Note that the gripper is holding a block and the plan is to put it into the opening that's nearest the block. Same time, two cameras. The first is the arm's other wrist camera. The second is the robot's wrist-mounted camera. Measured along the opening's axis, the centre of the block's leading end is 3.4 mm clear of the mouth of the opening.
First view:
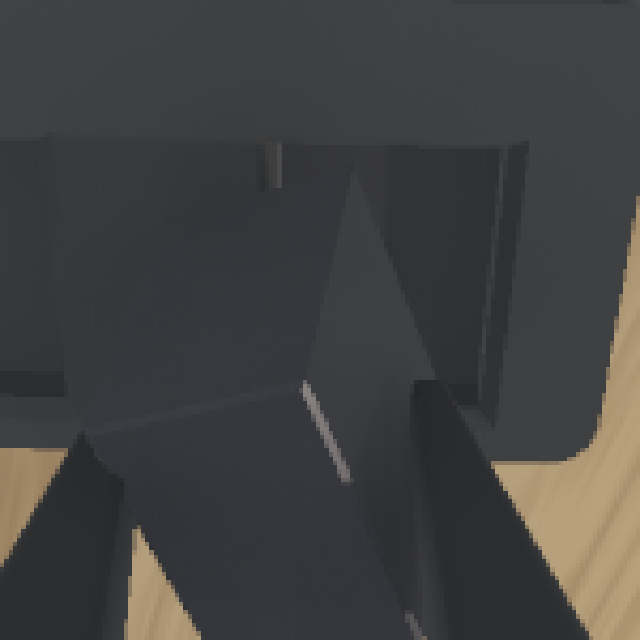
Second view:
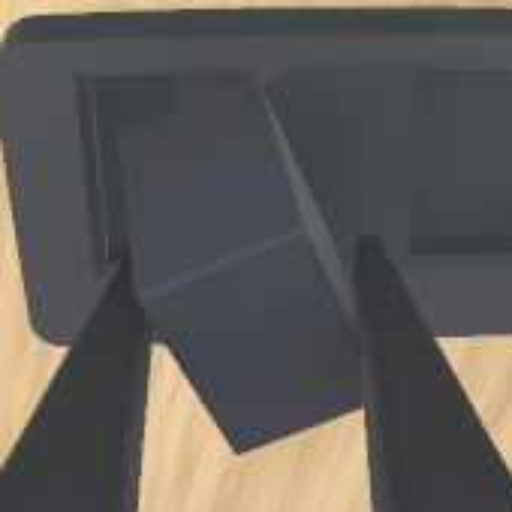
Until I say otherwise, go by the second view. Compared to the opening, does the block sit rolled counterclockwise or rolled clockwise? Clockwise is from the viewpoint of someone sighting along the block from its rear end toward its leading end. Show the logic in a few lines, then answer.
Across its leading end, its midline runs from (167, 211) to (291, 160)
Matched to the opening, that would run from (162, 191) to (295, 180)
So it's rolled about 22° counterclockwise
Answer: Counterclockwise
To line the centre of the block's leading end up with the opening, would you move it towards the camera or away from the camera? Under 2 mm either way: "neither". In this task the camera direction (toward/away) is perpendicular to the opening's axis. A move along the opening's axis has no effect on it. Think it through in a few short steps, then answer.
The second view: leading end at (229, 186), opening at (175, 179)
The first view: leading end at (311, 311), opening at (384, 293)
Let g be the gap along the axis, d the offset away from the second view's camera, and s the offset to the right in the second view
s ≈ 8.6 mm
In the second view it looks 0.9 mm out along the axis: 0.56 g + 0.83 d - 0.04 s = 0.9
In the first view it looks 1.9 mm out along the axis: 0.55 g - 0.83 d - 0.08 s = 1.9
Solving: g = 3.5 mm, d = -0.8 mm
Answer: neither
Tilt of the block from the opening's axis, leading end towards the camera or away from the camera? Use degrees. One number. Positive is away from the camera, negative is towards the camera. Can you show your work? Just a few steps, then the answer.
Leading end at (229, 186)
30 mm back along its center line: (257, 306)
If it were straight, that would be at (234, 308)
The difference has a component of 1.0 px towards the camera
At about 5.5 px/mm, that's 1.0 / 5.5 = 0.2 mm
Its rear end leans asin(0.2 / 30) = 0° that way
Answer: 0
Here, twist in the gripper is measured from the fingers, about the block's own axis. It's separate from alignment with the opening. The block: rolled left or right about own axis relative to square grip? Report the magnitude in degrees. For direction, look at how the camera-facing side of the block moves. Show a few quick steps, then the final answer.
Across its leading end, its midline runs from (167, 211) to (291, 160)
Square in the fingers, that would run from (162, 191) to (295, 180)
So it's rolled about 22° left
Answer: 22° left
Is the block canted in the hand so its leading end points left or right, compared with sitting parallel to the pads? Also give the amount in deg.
8° left
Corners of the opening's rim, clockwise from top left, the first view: (276, 152), (509, 156), (480, 417), (275, 412)
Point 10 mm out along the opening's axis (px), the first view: (385, 342)
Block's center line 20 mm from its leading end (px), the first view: (287, 416)
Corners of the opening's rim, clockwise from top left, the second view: (87, 81), (255, 77), (255, 266), (105, 269)
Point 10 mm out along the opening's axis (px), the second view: (174, 214)
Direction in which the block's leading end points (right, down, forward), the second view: [-0.14, -0.62, 0.78]
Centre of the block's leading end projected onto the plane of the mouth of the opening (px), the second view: (228, 174)
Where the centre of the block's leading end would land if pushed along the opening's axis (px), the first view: (311, 295)
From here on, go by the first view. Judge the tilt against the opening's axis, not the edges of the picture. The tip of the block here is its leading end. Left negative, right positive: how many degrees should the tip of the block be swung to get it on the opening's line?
-6°
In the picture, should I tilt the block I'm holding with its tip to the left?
Yes
